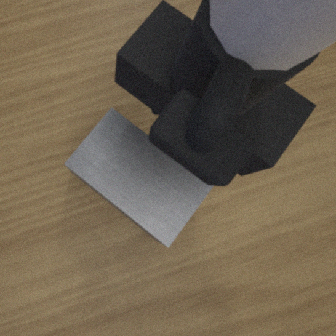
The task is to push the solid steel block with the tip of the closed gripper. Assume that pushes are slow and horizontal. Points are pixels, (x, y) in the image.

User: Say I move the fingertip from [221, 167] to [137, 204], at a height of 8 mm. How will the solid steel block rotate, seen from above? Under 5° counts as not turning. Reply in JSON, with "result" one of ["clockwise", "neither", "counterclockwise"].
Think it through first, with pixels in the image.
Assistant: In the image, it goes mostly left.
The center of mass is at [135, 178].
The push's line passes below the center of mass.
Pushing left, below the center of mass, turns it clockwise.
Answer: {"result": "clockwise"}
